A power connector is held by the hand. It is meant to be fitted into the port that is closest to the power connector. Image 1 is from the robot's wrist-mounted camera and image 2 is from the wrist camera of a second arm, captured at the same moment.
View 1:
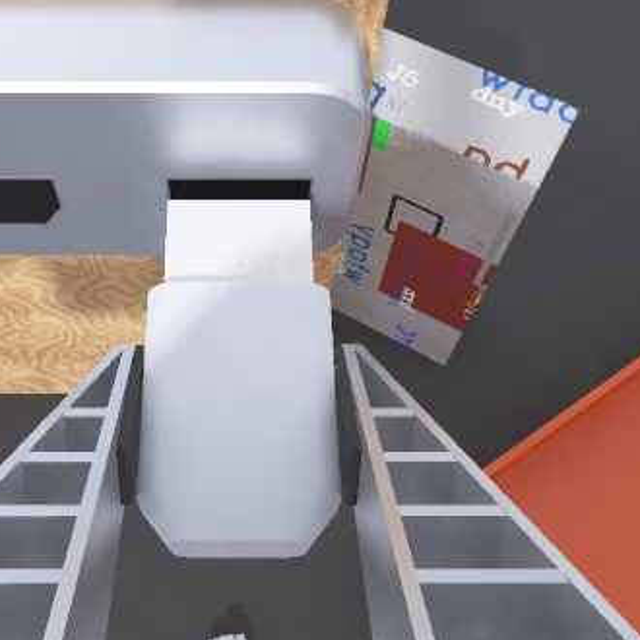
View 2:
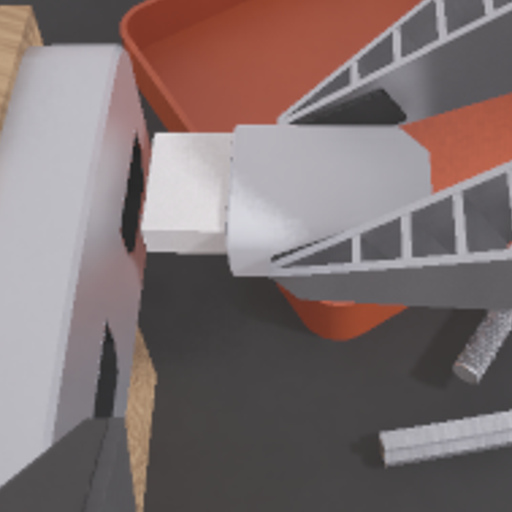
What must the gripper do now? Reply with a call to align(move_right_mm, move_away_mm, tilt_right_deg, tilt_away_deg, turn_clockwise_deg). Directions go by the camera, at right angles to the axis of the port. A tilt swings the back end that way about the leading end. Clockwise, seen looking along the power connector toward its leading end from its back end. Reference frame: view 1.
align(0.1, 0.1, 0, 0, 0)
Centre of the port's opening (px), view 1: [239, 202]
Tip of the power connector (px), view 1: [238, 220]
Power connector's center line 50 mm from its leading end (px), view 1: [238, 520]
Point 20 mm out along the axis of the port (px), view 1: [239, 306]
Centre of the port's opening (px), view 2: [133, 198]
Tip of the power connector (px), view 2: [152, 198]
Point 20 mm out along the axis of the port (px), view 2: [234, 199]
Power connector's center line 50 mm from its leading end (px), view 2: [409, 200]
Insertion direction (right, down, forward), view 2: [-1.00, -0.01, 0.03]
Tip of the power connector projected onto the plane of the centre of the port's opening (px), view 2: [133, 198]
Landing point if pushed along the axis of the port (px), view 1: [238, 202]
